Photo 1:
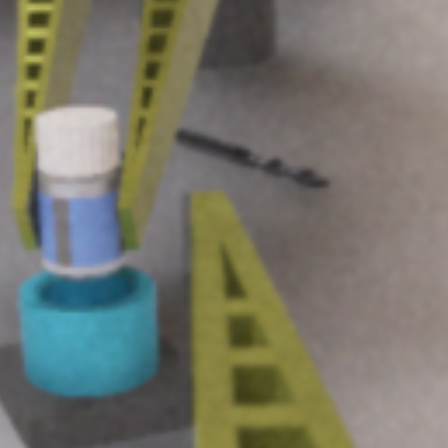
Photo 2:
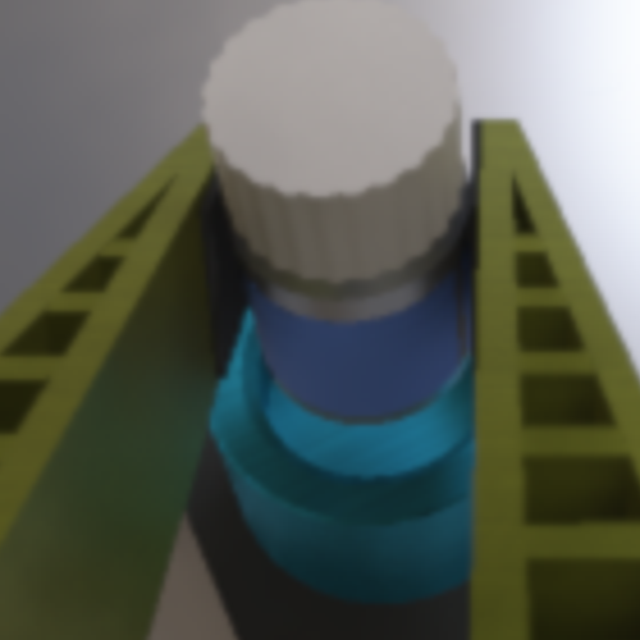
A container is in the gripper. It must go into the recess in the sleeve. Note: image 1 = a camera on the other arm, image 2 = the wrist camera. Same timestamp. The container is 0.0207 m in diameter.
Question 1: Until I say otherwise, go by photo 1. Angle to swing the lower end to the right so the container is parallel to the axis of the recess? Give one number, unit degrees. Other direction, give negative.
0
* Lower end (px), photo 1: [85, 267]
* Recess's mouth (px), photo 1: [86, 286]
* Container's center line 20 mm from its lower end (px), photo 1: [80, 192]
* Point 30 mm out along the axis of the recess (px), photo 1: [79, 172]
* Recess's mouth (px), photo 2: [374, 359]
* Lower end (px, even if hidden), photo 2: [370, 337]
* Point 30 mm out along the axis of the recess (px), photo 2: [347, 192]
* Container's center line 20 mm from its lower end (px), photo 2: [352, 227]
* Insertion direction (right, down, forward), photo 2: [0.01, 0.59, 0.81]
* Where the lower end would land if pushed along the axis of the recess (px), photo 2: [374, 361]
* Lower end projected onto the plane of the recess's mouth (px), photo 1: [86, 286]
